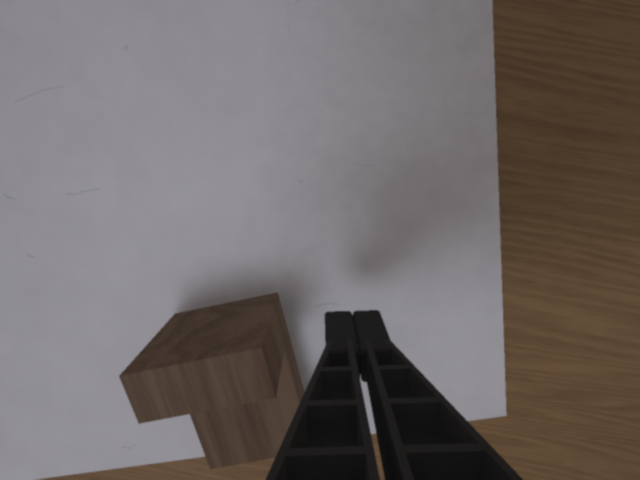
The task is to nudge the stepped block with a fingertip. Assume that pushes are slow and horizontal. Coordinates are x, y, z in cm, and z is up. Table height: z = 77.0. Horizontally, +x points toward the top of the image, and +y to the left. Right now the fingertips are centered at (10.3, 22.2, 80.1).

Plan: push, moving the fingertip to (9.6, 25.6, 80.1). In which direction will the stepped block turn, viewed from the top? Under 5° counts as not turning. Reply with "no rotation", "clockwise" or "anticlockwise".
anticlockwise

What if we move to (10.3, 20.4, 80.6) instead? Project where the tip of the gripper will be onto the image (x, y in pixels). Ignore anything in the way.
(405, 330)

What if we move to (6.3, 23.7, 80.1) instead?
(311, 416)

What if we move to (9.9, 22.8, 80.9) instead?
(338, 343)

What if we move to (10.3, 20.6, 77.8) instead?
(386, 297)

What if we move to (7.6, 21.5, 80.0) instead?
(368, 385)
